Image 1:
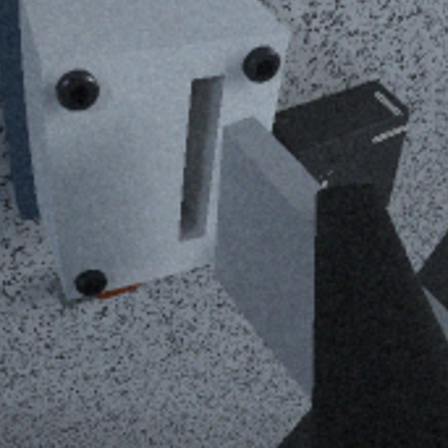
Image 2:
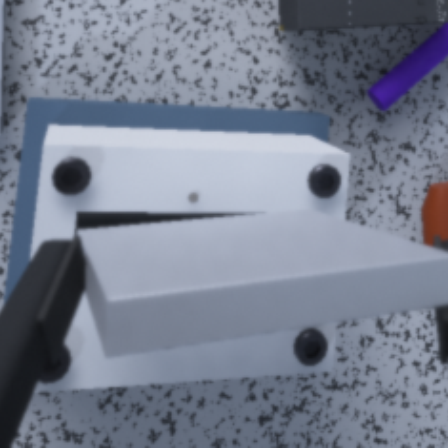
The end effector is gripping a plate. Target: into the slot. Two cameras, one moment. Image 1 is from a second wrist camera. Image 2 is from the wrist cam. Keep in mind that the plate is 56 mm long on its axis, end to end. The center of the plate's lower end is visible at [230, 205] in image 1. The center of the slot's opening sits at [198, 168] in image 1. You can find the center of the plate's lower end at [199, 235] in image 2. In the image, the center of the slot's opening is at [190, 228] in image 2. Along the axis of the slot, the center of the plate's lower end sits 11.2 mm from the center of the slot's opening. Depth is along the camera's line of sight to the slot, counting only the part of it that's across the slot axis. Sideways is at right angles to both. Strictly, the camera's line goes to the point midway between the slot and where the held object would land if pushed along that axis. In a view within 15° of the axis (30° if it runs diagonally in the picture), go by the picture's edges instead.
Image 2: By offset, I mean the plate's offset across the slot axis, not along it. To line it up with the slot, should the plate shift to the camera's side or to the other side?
the other side
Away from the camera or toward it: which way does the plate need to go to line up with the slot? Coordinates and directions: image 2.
away
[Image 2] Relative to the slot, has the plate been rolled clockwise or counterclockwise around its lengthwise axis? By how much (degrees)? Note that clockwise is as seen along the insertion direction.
5° counterclockwise
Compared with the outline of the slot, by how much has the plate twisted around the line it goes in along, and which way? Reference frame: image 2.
Anticlockwise, 5°.
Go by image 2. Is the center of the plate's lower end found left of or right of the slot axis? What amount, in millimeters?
0.9 mm right
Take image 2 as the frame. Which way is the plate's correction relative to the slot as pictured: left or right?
Left
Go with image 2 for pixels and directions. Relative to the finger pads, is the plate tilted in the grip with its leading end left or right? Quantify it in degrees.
23° left
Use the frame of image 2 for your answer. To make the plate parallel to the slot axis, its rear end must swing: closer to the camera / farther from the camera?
farther
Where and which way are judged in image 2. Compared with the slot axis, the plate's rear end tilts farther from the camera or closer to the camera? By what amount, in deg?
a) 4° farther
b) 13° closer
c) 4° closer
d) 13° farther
c
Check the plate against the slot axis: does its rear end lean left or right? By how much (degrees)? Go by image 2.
6° right
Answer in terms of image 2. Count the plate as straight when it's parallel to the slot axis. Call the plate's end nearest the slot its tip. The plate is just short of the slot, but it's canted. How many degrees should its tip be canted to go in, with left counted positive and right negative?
-6°
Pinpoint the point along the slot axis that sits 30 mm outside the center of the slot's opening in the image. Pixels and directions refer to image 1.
[273, 283]
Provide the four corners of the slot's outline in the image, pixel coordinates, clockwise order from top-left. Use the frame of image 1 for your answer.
[192, 79], [225, 74], [205, 236], [178, 243]
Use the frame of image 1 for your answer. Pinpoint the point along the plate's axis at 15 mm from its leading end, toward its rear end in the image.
[278, 263]
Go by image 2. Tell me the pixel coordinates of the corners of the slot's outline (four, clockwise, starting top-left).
[76, 211], [296, 212], [293, 244], [72, 246]
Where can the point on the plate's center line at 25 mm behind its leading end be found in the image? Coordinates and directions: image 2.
[233, 257]
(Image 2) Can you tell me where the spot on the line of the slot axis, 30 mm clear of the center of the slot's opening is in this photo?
[216, 275]
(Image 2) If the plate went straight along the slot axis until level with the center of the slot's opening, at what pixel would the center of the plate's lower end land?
[191, 220]
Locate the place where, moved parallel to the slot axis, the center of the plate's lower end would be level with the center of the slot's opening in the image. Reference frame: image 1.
[205, 167]
